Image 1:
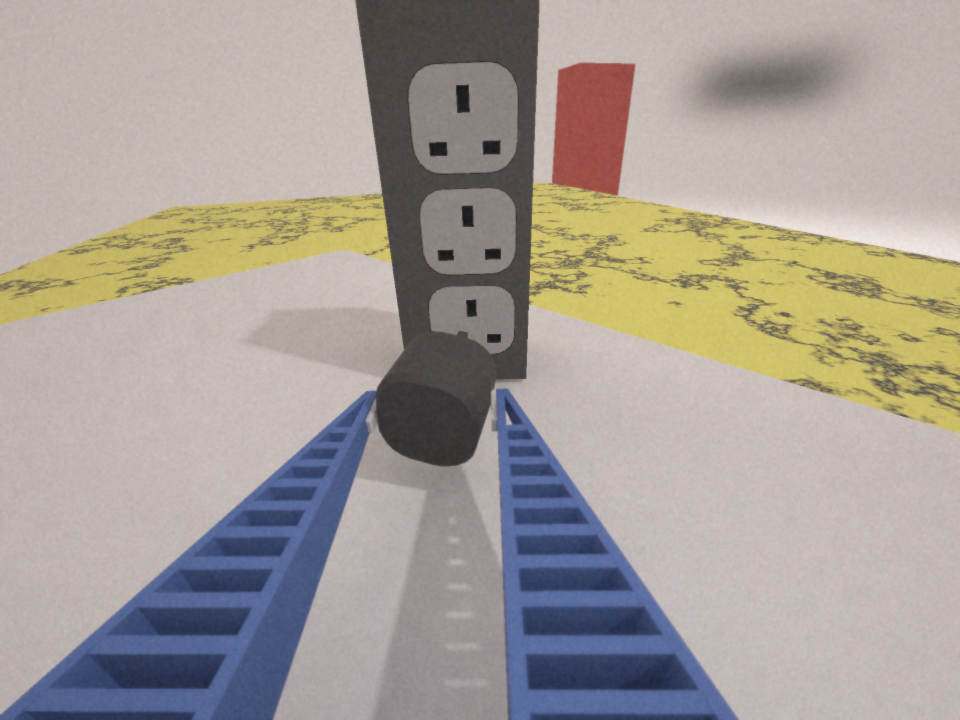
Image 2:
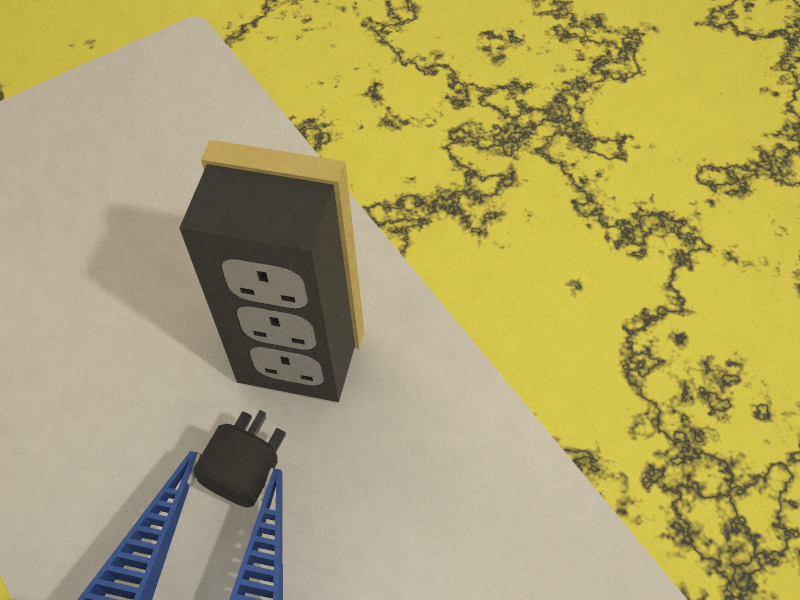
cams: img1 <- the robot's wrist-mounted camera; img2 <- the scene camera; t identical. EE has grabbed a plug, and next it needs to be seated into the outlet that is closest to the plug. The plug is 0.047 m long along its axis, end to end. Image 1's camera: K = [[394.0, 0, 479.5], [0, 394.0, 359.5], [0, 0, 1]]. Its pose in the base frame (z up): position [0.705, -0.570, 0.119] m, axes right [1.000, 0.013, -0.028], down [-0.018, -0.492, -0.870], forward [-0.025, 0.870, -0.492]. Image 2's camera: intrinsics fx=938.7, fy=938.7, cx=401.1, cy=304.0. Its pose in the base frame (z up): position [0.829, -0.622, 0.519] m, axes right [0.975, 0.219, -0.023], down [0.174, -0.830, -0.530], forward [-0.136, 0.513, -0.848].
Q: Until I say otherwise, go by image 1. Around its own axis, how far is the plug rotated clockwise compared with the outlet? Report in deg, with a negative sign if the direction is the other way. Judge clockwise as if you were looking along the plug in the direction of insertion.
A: 9

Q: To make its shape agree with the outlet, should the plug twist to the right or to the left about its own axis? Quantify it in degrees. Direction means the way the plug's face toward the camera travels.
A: 9° left

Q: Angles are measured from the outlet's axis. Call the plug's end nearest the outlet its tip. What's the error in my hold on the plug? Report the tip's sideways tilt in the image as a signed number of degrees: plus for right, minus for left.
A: 12°

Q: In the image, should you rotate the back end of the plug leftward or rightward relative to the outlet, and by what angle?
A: Rightward, 12°

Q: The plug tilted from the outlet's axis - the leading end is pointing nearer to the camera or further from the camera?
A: Nearer

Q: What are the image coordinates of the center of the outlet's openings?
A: (472, 322)

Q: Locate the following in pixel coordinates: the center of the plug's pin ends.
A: (461, 353)

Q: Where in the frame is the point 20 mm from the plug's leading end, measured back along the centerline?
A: (447, 380)

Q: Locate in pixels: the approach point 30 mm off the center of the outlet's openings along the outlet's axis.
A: (470, 349)

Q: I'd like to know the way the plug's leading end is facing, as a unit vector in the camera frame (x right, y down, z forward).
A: [0.23, -0.54, 0.81]

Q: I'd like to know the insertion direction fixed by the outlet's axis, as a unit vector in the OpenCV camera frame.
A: [0.01, -0.49, 0.87]

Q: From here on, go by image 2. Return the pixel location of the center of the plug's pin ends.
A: (263, 417)

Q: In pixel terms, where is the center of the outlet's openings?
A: (286, 367)

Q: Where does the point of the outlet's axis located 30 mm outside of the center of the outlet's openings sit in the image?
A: (271, 412)

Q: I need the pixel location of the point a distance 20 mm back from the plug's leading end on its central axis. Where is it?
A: (246, 448)

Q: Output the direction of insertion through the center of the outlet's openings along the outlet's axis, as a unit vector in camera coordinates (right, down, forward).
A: [0.22, -0.83, 0.51]

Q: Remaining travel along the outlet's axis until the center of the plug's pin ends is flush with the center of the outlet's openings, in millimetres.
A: 34 mm

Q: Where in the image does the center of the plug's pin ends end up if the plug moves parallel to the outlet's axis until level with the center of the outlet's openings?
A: (280, 365)

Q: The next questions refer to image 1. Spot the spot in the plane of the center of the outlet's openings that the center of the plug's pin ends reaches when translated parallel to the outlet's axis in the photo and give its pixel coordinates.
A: (465, 321)
